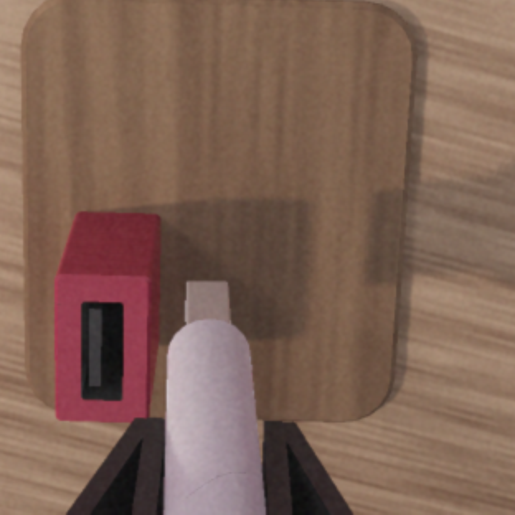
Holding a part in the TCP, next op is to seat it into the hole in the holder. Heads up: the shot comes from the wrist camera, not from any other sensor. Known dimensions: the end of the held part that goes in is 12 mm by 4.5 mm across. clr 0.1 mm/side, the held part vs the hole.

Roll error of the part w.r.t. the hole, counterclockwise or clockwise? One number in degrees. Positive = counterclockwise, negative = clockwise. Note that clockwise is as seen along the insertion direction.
0
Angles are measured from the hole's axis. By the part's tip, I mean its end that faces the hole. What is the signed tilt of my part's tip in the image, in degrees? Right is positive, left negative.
-2°
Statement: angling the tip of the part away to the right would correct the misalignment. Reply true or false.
true
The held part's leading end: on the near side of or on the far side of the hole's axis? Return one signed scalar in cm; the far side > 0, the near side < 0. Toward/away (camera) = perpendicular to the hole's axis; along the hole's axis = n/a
-0.53
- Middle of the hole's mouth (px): [102, 351]
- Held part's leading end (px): [205, 330]
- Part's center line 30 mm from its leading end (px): [211, 503]
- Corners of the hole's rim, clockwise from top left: [81, 301], [124, 302], [123, 401], [81, 400]
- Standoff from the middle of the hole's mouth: 0.20 cm
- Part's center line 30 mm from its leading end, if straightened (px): [197, 498]
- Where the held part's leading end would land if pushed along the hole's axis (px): [206, 321]
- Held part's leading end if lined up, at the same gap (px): [100, 360]
